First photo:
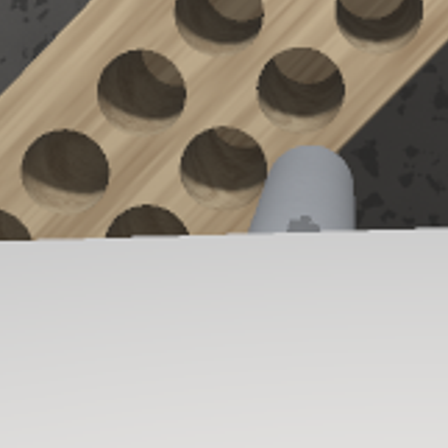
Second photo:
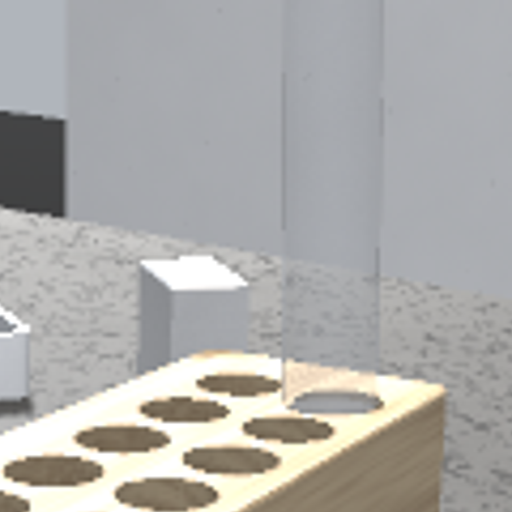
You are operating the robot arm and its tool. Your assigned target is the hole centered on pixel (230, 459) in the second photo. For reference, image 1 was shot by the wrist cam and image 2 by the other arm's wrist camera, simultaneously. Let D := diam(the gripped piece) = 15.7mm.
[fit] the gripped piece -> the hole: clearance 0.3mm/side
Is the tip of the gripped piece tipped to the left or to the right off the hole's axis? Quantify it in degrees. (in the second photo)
2° right
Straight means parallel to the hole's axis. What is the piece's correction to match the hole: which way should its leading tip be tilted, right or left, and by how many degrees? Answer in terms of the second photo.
Left, 2 degrees
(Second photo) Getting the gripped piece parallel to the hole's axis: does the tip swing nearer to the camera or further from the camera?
Further
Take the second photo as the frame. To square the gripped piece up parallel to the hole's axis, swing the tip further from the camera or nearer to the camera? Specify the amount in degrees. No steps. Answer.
5° further
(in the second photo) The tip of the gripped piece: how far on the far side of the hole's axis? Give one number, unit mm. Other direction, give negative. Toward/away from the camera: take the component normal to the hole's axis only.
+4
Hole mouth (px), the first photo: (223, 169)
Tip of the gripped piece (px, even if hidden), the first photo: (309, 187)
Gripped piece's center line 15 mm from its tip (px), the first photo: (306, 208)
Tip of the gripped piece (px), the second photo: (330, 407)
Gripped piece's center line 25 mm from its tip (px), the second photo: (331, 254)
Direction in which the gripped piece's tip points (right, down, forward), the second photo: [0.00, 0.98, 0.19]
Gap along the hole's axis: 8 mm
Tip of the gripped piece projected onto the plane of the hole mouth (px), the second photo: (327, 455)
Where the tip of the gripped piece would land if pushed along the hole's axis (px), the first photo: (311, 173)
